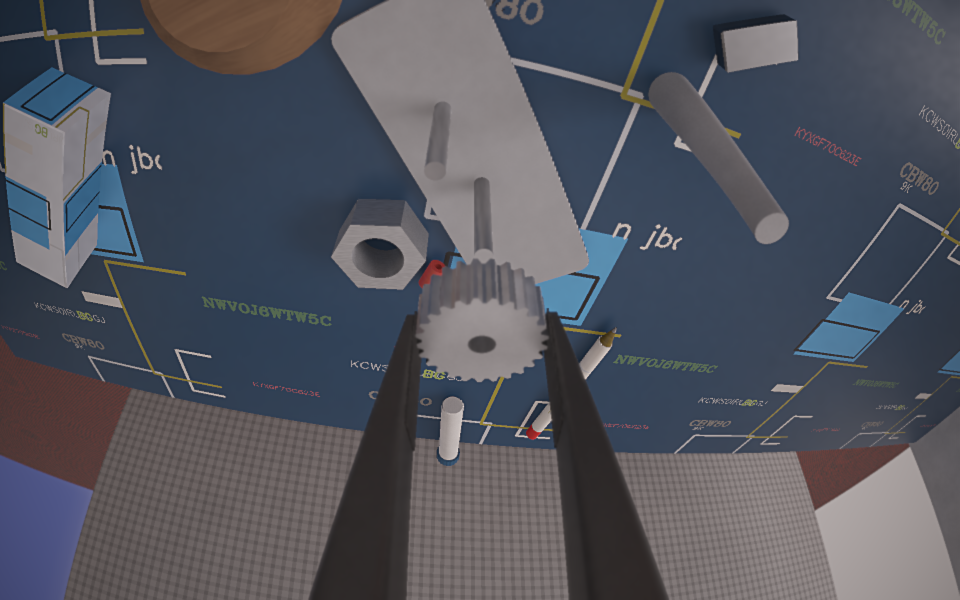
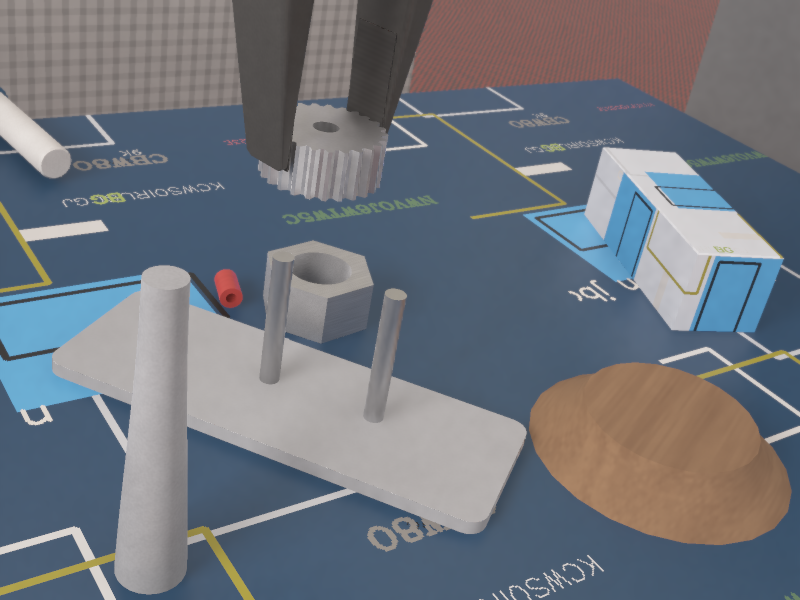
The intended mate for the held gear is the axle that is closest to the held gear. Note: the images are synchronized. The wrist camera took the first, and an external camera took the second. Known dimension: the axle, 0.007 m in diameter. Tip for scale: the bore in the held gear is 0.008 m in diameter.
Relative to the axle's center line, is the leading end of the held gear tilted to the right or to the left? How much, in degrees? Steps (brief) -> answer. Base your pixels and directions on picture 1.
Leading end at [481, 304]
10 mm back along its center line: [481, 330]
If it were straight, that would be at [481, 330]
The difference has a component of 0.0 px to the right
At about 3.5 px/mm, that's 0.0 / 3.5 = 0.0 mm
Its back end leans asin(0.0 / 10) = 0° that way
Final answer: 0 degrees
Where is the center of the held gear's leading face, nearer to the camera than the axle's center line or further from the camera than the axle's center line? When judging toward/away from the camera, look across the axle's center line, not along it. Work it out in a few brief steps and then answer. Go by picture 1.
Picture 1: leading end at [481, 304], axle at [483, 256]
Picture 2: leading end at [319, 173], axle at [283, 256]
Let g be the gap along the axis, d the offset away from picture 1's camera, and s the offset to the right in picture 1
s ≈ -1.2 mm
In picture 1 it looks 14.5 mm out along the axis: 0.66 g + 0.75 d = 14.5
In picture 2 it looks 7.8 mm across the axis (right is positive): -0.7 d - 0.71 s = 7.8
Solving: g = 33.2 mm, d = -9.9 mm
Final answer: Nearer
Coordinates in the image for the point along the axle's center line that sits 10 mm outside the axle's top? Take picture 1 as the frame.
[484, 275]
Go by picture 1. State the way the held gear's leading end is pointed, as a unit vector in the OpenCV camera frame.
[-0.01, -0.72, 0.69]
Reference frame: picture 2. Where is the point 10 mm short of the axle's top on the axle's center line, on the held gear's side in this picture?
[286, 229]
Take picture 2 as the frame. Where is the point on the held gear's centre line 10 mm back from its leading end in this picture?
[323, 143]
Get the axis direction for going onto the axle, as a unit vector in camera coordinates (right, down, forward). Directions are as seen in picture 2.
[-0.16, 0.85, 0.50]
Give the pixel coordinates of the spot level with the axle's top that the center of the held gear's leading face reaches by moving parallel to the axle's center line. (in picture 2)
[307, 269]
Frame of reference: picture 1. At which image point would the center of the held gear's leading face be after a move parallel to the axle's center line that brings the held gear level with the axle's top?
[479, 235]
